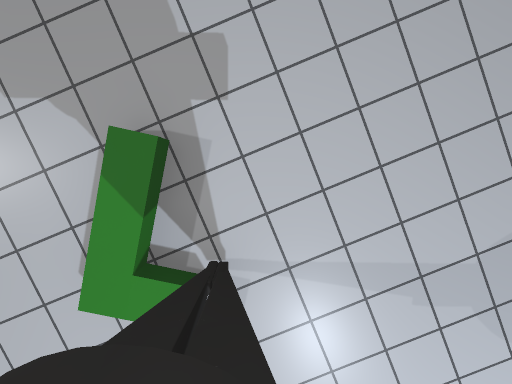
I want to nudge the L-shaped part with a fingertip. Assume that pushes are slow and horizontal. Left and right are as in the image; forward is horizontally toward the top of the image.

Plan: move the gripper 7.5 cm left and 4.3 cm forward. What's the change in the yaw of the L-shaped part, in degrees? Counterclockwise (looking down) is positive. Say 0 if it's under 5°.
21
